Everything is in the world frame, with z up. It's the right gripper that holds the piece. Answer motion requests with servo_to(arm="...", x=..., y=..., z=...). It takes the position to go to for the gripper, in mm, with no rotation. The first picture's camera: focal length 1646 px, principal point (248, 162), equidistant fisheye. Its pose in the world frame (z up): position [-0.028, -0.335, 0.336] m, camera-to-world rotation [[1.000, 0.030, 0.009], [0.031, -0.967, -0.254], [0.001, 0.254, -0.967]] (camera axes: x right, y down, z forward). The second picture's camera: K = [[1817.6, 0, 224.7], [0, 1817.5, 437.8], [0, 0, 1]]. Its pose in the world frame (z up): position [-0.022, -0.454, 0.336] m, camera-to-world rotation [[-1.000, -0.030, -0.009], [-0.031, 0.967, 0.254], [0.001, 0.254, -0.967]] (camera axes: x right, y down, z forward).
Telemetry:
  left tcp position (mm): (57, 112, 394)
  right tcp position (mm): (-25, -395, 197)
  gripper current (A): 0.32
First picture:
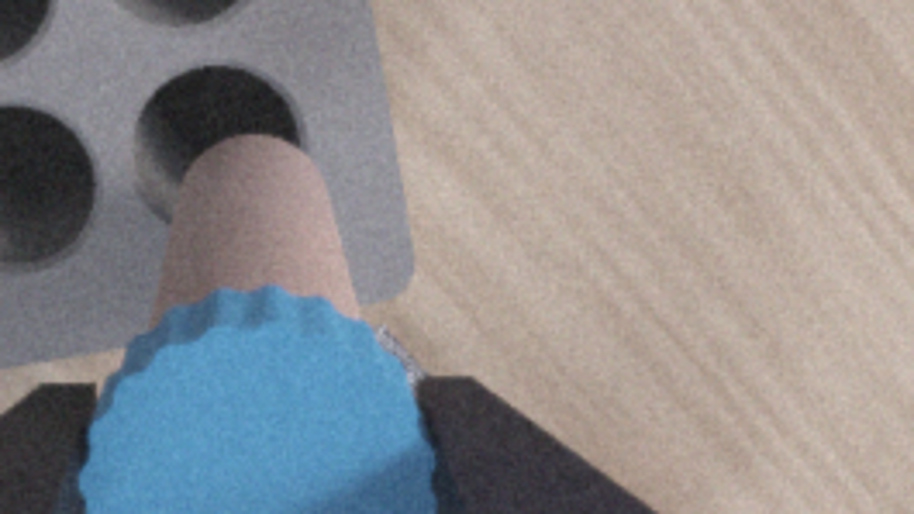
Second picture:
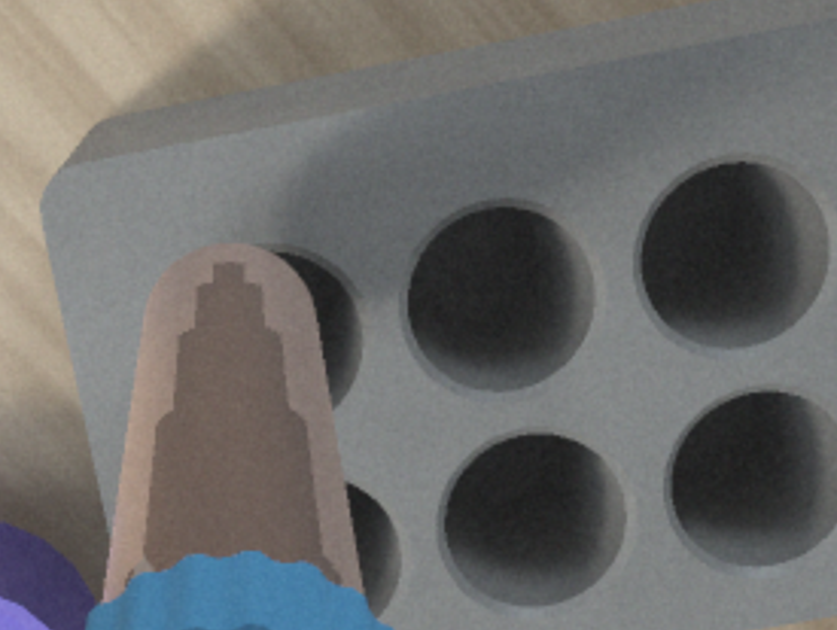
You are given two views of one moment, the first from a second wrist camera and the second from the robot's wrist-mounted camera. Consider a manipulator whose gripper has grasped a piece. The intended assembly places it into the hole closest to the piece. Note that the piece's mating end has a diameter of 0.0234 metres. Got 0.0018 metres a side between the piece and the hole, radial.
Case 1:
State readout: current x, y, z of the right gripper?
(-25, -395, 197)
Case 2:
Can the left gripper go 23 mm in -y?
servo_to(arm="left", x=57, y=89, z=394)
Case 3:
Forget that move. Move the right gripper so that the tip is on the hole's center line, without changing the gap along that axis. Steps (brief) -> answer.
Now at (-25, -395, 197)
Move by (-6, 6, 0)
x: -25 - 6 = -31
y: -395 + 6 = -389
z: 197 + 0 = 197
Final answer: servo_to(arm="right", x=-31, y=-389, z=197)
